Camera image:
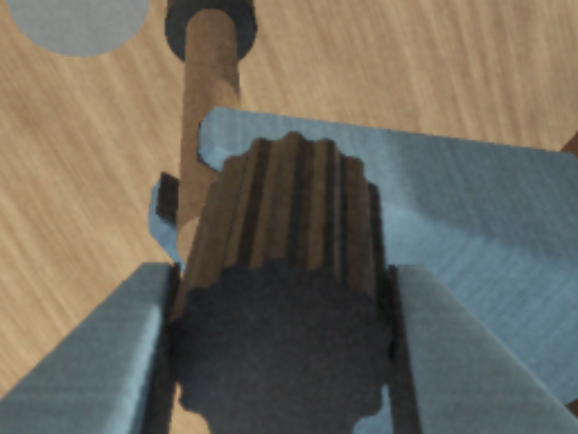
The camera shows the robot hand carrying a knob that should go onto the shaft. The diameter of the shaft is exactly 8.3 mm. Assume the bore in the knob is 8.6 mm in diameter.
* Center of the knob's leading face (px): (294, 213)
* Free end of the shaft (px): (213, 243)
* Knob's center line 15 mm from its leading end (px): (284, 306)
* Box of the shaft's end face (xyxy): [176, 213, 251, 273]
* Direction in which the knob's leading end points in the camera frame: [0.03, -0.30, 0.95]

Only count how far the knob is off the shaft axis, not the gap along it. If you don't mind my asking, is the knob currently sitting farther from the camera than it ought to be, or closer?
closer

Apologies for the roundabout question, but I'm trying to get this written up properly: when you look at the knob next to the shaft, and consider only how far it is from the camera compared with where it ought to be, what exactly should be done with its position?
Move it farther from the camera

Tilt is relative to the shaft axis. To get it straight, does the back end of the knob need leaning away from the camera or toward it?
Away from the camera

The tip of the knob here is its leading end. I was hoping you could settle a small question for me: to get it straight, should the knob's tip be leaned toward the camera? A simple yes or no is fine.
Yes

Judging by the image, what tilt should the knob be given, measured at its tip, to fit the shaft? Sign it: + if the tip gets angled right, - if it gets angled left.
-8°

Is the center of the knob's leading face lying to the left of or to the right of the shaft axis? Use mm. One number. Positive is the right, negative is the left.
+8.5

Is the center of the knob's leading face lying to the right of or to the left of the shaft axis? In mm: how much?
8.5 mm right
